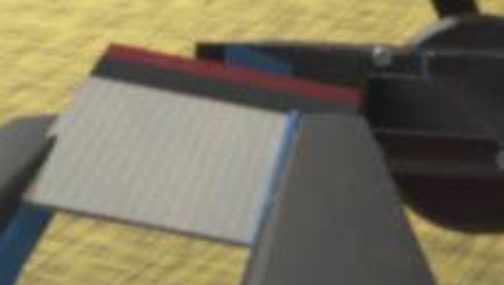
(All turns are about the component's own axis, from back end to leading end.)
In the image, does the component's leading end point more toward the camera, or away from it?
away
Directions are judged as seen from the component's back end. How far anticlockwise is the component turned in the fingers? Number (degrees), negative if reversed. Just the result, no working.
-12
